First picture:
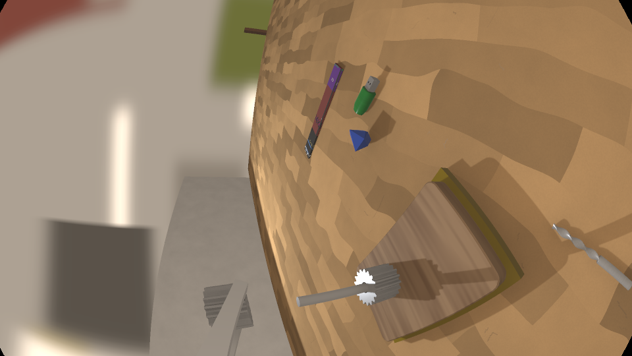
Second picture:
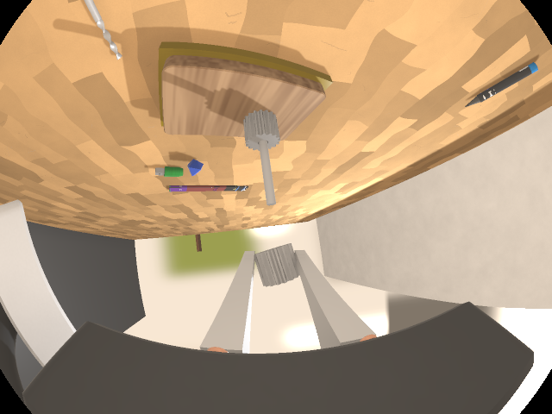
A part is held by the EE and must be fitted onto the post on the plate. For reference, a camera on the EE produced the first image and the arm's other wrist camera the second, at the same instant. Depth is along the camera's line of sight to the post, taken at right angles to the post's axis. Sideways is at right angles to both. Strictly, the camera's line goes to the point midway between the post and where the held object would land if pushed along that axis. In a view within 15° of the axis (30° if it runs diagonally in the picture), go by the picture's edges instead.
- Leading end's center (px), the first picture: (247, 304)
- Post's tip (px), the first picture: (298, 301)
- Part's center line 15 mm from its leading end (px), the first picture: (219, 308)
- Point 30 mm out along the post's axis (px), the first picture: (243, 308)
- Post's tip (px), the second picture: (271, 204)
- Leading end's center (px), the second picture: (272, 248)
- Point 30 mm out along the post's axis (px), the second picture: (278, 251)
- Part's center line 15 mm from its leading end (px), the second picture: (279, 271)
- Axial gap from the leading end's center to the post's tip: 27.7 mm
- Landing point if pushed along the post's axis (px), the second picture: (266, 205)
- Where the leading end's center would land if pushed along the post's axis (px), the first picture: (298, 298)
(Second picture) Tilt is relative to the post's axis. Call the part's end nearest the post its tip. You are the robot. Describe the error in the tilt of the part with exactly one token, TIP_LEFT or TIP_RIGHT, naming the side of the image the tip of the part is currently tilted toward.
TIP_LEFT
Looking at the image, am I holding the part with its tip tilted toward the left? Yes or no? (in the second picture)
Yes
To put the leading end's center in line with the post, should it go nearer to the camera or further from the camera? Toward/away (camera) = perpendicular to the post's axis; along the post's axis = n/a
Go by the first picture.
Further
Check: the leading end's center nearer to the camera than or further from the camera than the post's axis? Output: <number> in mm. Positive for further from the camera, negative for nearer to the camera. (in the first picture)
-2.5
